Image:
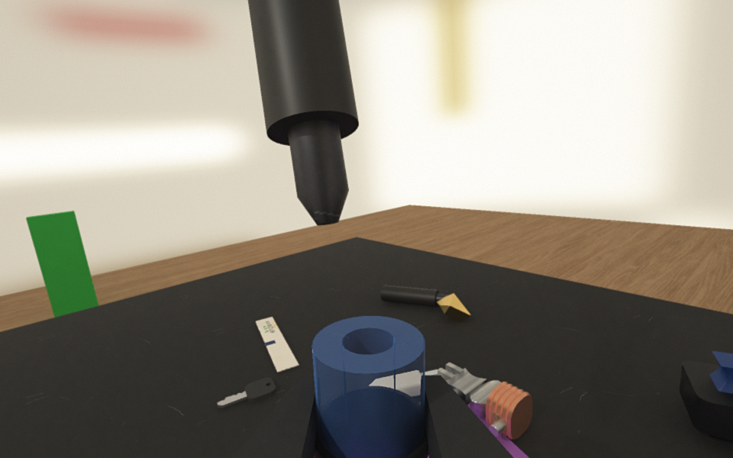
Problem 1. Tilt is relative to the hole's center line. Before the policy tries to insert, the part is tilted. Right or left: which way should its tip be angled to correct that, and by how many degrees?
Left, 6 degrees
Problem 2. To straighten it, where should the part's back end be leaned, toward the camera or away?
It should be leaned toward the camera.
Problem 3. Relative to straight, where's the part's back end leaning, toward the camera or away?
It's leaning away from the camera.
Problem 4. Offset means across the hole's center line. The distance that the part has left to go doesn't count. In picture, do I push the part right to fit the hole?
Yes
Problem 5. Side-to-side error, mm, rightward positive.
-7 mm
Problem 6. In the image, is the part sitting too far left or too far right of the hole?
Left
